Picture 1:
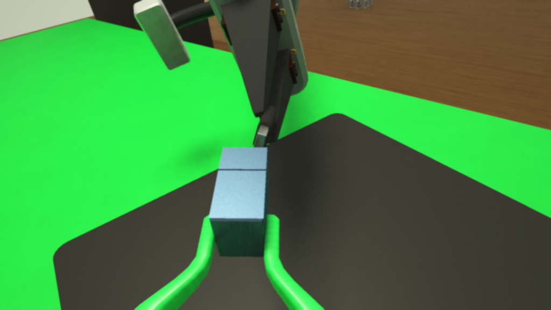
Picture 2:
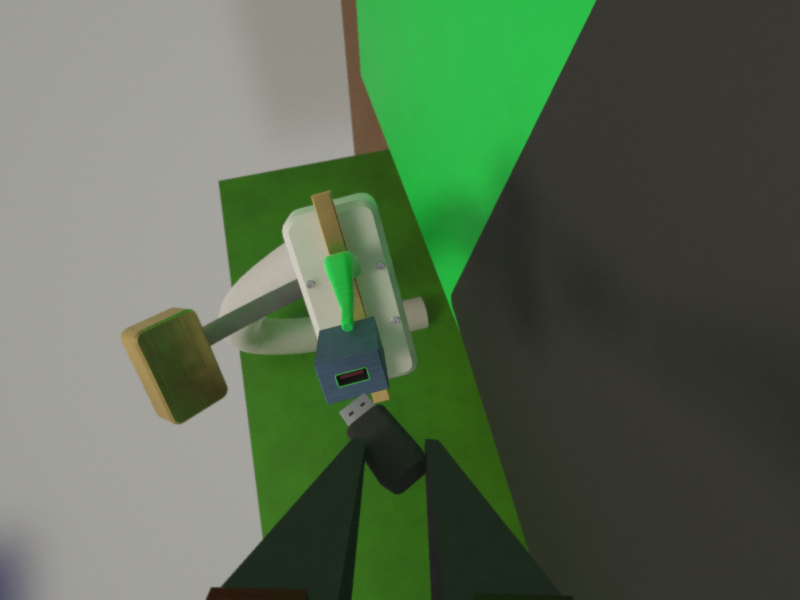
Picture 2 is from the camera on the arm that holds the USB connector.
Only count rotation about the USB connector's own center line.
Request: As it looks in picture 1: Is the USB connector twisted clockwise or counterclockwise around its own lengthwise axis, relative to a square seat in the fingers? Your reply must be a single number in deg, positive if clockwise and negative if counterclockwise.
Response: 32

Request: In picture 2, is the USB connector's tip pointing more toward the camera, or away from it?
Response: away

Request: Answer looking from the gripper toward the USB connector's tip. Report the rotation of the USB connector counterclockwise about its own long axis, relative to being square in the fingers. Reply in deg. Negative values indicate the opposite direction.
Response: 32

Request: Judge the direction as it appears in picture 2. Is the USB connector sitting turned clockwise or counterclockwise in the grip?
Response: counterclockwise
